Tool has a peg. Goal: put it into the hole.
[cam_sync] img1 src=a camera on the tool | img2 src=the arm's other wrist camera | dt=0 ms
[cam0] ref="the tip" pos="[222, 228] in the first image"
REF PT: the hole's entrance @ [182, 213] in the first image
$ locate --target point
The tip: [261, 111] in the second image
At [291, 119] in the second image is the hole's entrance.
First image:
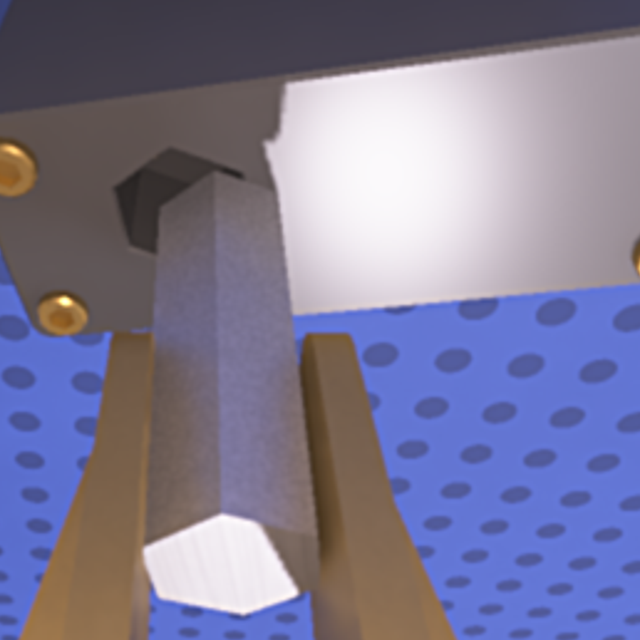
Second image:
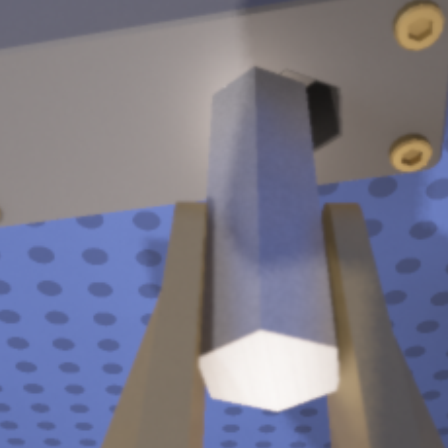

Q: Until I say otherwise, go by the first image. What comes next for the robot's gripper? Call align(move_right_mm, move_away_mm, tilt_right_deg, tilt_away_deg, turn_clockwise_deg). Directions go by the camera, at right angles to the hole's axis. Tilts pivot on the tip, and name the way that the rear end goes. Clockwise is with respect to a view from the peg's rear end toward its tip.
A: align(-4.7, -1.6, -2, 0, 0)
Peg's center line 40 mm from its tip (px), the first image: [232, 521]
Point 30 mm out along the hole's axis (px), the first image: [168, 412]
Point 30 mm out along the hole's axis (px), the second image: [312, 270]
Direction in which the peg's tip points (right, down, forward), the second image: [0.01, -0.74, 0.67]
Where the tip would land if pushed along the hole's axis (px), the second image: [261, 110]
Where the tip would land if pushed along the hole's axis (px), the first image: [222, 226]
